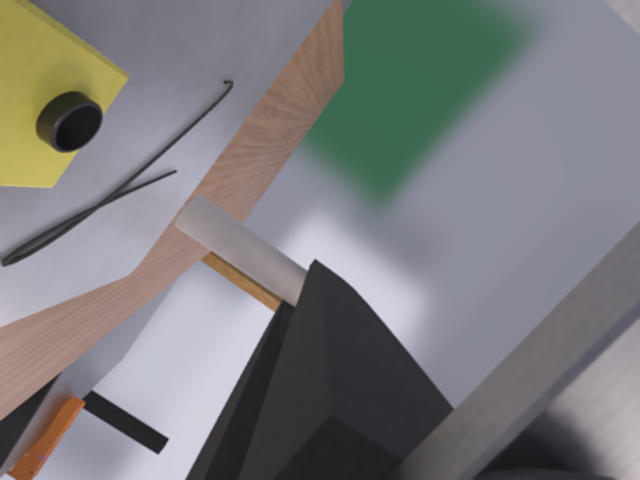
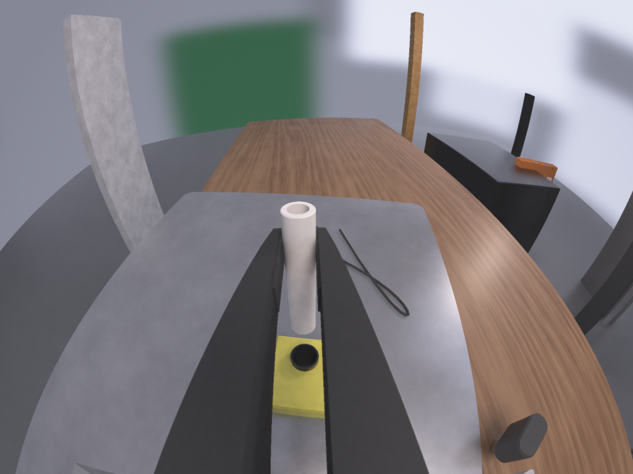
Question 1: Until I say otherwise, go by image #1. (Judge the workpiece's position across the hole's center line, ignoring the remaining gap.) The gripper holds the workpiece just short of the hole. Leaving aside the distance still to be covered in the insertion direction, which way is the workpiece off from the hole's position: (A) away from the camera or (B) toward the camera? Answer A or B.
A
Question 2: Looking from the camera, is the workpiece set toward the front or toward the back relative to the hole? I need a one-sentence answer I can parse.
It is set toward the back.
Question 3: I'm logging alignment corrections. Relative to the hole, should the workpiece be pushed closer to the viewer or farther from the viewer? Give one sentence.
It should be pushed closer to the viewer.
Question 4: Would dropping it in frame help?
No
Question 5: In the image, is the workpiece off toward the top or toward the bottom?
Bottom
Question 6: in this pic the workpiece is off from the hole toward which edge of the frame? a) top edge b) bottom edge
b
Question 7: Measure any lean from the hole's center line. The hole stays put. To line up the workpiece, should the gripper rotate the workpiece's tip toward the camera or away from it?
Rotate the tip 5° away from the camera.
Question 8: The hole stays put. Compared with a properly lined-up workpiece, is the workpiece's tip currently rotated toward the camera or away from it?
The tip is rotated 5° toward the camera.
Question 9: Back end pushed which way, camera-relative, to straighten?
Toward the camera.
